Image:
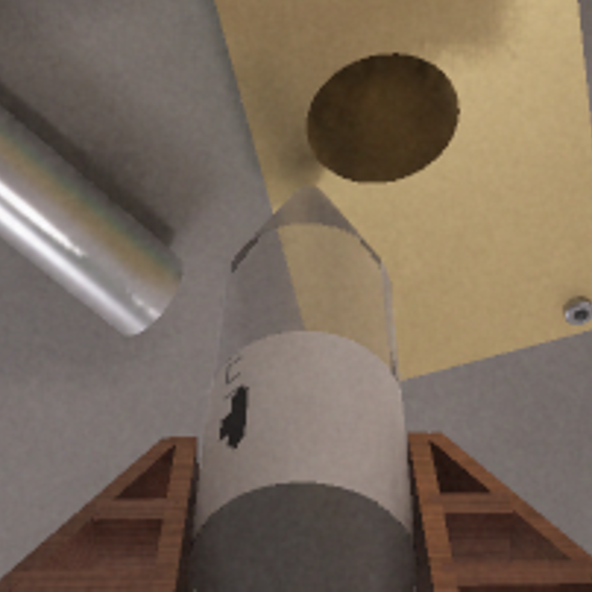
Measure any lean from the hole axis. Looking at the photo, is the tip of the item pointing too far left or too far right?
It's pointing too far right.
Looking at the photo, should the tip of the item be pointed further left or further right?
It should be pointed further left.
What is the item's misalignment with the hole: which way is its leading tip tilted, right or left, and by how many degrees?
Right, 7 degrees
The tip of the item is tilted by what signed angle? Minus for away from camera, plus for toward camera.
-6°
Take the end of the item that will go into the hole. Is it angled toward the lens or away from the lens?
Away from the lens
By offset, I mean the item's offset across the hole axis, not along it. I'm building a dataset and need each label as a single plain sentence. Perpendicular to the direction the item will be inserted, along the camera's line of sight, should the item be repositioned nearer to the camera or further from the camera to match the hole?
It should be repositioned nearer to the camera.
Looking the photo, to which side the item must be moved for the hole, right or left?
Right
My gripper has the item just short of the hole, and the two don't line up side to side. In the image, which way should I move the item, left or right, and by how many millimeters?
Right, 13 mm
